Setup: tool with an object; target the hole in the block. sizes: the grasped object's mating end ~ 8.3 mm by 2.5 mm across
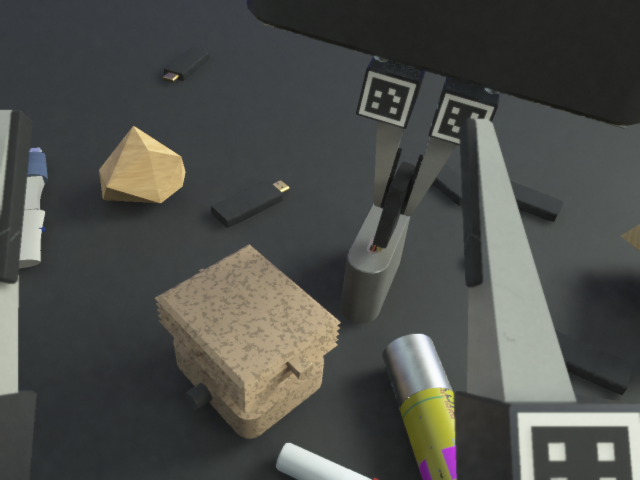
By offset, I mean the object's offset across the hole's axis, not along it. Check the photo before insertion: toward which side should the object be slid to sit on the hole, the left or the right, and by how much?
The left, 2.6 mm
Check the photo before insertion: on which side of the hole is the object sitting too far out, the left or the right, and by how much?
The right, 2.6 mm
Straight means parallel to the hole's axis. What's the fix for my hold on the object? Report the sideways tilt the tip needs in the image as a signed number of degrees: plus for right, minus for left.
4.4°
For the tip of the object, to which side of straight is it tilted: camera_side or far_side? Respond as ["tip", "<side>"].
["tip", "far_side"]
